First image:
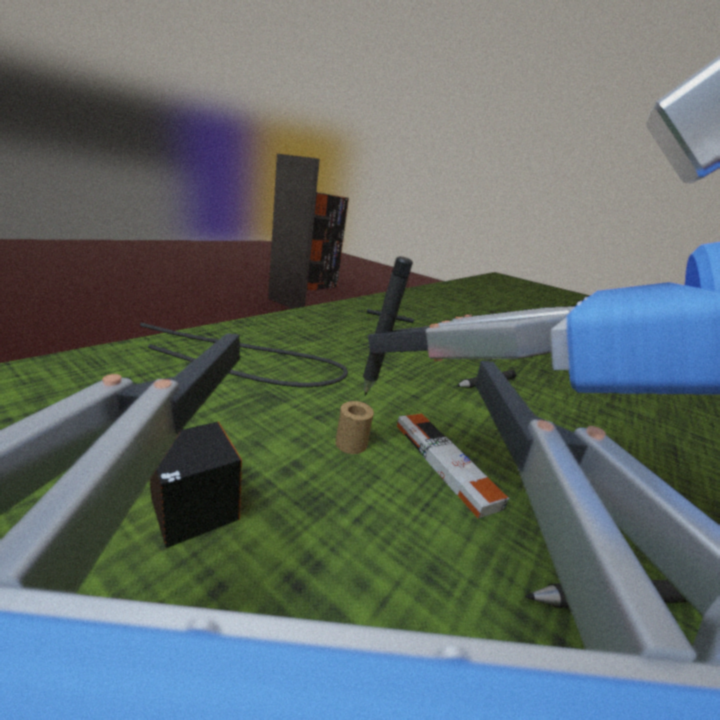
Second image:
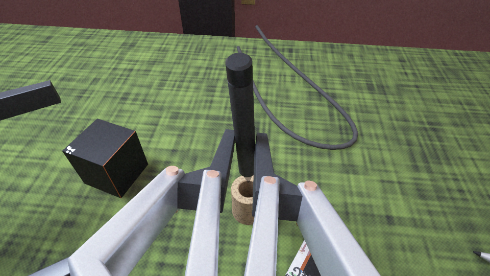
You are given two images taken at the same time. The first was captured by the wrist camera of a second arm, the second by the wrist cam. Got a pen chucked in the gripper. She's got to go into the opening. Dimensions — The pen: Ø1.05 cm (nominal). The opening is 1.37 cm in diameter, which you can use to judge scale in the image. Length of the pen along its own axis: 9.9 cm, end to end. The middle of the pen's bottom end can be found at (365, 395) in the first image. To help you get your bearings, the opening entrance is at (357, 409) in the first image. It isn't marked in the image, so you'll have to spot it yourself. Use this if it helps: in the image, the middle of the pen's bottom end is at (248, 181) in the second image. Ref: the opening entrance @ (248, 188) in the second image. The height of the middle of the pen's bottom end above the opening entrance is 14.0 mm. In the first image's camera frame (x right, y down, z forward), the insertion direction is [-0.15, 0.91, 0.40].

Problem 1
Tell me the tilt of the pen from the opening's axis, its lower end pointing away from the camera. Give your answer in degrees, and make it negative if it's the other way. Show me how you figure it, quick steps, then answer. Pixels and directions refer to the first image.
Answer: If it were straight, the pen would be seen about 61° from end-on
It's seen about 55° from end-on
Its upper end leans 61 - 55 = 6° towards the camera, so its lower end points away from the camera
Final answer: 6

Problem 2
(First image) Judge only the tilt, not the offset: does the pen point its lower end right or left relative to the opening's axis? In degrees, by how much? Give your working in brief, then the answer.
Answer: Lower end at (365, 395)
50 mm back along its center line: (383, 333)
If it were straight, that would be at (377, 329)
The difference has a component of 6.3 px right
At about 1.55 px/mm, that's 6.3 / 1.55 = 4.1 mm
Its upper end leans asin(4.1 / 50) = 5° that way, so its lower end points left
Final answer: left, 5 deg

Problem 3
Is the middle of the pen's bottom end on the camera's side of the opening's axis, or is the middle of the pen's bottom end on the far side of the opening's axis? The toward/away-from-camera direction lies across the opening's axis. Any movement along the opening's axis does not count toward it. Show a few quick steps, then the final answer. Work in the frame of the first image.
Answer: The first image: lower end at (365, 395), opening at (357, 409)
The second image: lower end at (248, 181), opening at (248, 188)
Let g be the gap along the axis, d the offset away from the first image's camera, and s the offset to the right in the first image
s ≈ 3.5 mm
In the first image it looks 10.9 mm out along the axis: 0.85 g + 0.52 d = 10.9
In the second image it looks -0.2 mm across the axis (right is positive): 0.89 d + 0.46 s = -0.2
Solving: g = 14.1 mm, d = -2.0 mm
Final answer: camera's side

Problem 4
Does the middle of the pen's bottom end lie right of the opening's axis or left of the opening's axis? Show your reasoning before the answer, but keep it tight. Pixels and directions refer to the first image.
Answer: Lower end at (365, 395), opening at (357, 409)
Gap along the axis ≈ 14.0 mm
Pushed straight in, it lands at (361, 412)
Its miss has a component of 4.9 px right
Scale that way ≈ 1.39 px/mm
Offset = 4.9 / 1.39 = 3.5 mm
Final answer: right

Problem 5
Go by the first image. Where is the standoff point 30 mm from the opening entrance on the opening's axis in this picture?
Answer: (364, 373)

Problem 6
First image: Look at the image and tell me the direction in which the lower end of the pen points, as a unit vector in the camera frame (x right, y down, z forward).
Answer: [-0.22, 0.85, 0.49]

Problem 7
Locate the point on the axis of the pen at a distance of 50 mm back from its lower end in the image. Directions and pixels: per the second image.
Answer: (244, 136)

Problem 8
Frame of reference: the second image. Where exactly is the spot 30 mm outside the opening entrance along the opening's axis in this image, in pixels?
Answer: (249, 161)

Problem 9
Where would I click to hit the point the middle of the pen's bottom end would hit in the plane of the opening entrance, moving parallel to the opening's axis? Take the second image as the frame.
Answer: (248, 193)
